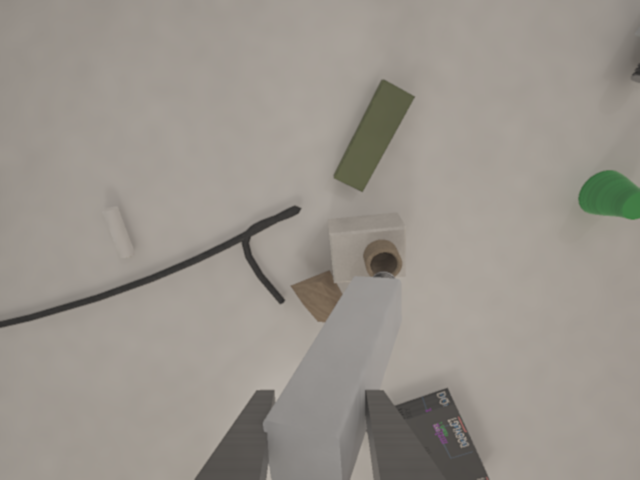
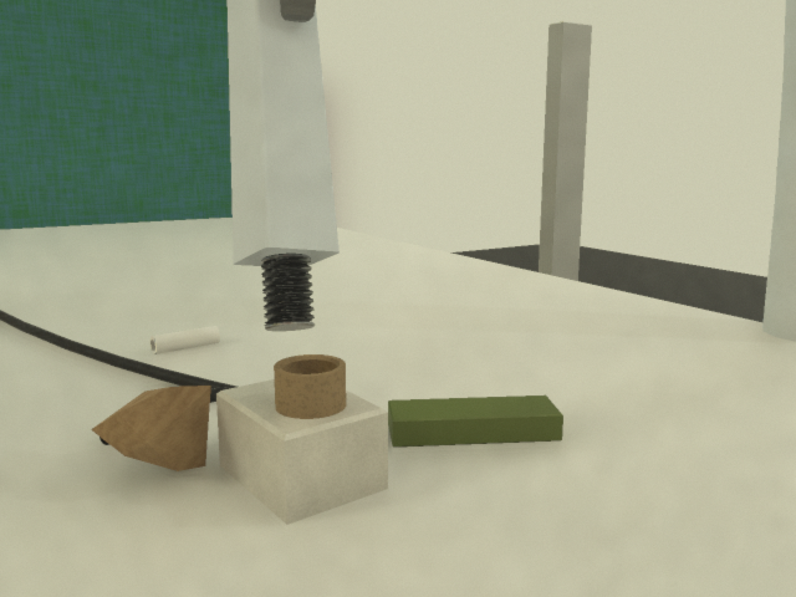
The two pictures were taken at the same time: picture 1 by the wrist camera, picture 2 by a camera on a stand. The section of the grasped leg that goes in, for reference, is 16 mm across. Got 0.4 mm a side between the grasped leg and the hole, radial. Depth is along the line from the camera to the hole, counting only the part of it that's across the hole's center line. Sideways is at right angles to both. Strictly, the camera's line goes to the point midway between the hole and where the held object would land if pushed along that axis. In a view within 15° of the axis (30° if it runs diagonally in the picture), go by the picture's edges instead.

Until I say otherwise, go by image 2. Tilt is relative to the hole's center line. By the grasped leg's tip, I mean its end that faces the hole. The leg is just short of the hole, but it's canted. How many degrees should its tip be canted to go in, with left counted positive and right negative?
+2°

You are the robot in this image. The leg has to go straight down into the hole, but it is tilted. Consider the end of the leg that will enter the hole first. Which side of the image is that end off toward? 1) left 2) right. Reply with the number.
2

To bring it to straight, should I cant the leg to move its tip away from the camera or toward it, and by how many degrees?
Tip away from the camera, 21°

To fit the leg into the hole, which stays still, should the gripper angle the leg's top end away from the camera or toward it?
Angle the top end 21 degrees toward the camera.

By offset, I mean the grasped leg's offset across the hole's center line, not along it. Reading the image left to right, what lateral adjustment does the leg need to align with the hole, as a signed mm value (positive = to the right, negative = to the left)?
+6 mm

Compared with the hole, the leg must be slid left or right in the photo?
Right

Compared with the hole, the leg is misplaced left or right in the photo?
Left

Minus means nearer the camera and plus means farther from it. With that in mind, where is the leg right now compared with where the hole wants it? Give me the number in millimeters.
-1 mm
